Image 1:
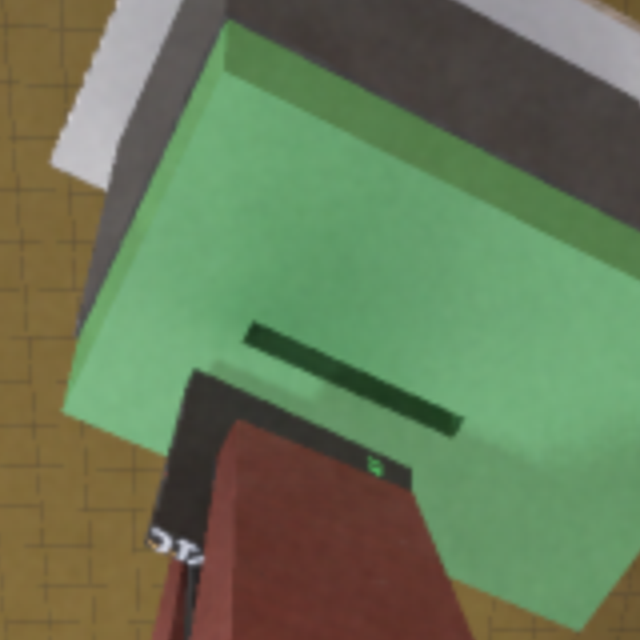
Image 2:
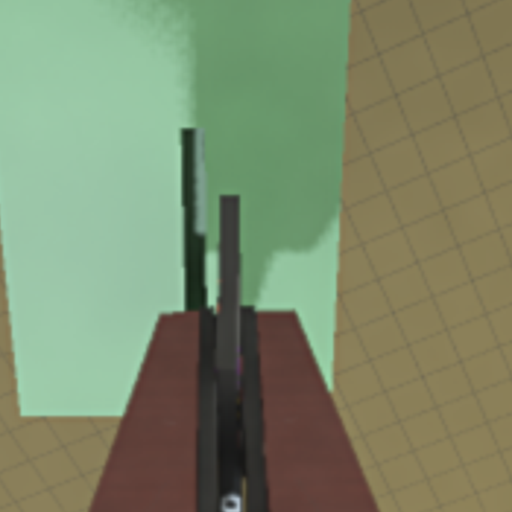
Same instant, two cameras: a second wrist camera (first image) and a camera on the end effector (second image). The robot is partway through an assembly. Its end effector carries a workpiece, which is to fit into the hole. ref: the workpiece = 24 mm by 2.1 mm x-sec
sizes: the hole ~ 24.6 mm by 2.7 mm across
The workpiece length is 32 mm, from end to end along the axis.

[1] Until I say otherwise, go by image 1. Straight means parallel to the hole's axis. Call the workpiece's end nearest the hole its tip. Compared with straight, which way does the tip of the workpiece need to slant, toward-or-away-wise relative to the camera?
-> Toward the camera

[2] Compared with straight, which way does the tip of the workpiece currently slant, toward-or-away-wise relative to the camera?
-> Away from the camera

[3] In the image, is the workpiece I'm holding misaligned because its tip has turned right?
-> Yes

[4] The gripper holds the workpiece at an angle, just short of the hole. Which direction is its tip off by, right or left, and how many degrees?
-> Right, 3 degrees

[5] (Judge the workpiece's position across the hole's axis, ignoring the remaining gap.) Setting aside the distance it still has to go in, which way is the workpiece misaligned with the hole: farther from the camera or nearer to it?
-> Farther

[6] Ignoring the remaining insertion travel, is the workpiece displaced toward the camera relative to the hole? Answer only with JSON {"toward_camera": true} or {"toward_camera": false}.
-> {"toward_camera": false}

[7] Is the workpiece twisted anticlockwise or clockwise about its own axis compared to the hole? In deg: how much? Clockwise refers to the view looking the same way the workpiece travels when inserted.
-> Anticlockwise, 1°

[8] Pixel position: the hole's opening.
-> [355, 381]

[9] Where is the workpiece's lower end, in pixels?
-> [300, 426]

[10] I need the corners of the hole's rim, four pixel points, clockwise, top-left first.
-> [252, 320], [465, 418], [452, 438], [241, 342]

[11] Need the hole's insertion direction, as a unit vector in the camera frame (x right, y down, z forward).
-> [-0.02, -0.58, 0.81]

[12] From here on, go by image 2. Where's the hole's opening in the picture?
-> [194, 230]

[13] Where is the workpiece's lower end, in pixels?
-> [231, 288]

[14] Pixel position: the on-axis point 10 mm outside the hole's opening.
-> [193, 270]

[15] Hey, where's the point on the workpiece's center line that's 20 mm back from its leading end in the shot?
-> [230, 394]

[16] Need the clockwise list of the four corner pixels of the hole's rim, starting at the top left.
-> [180, 128], [204, 128], [207, 323], [184, 323]

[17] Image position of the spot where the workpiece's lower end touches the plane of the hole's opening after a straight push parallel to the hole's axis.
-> [231, 263]

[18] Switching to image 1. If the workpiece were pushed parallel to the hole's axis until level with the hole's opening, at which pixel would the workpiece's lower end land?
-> [299, 397]

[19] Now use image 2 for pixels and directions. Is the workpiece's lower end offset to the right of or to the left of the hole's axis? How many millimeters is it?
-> Right, 4.2 mm
